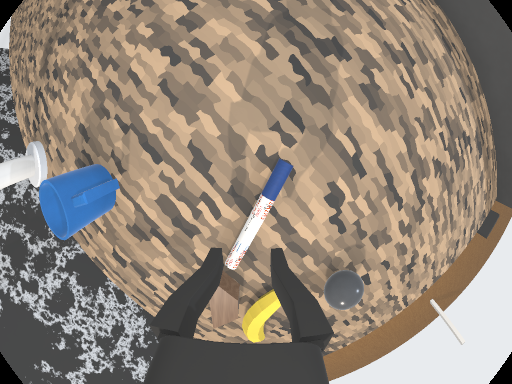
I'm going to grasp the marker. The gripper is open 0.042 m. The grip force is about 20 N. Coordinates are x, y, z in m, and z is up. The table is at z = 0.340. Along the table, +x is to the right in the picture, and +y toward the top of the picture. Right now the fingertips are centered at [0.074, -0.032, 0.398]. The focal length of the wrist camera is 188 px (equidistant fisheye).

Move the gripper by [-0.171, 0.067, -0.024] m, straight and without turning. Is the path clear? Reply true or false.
false

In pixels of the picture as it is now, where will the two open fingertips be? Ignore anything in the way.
[88, 180] and [110, 179]

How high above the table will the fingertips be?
0.034 m

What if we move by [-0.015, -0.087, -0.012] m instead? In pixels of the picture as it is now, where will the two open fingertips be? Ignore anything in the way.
[219, 305] and [254, 307]

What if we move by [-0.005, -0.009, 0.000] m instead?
[218, 264] and [264, 265]

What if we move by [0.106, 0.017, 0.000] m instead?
[341, 238] and [378, 234]

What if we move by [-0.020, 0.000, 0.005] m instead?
[199, 259] and [247, 261]

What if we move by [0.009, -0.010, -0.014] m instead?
[235, 256] and [278, 256]

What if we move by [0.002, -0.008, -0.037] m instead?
[230, 243] and [269, 243]
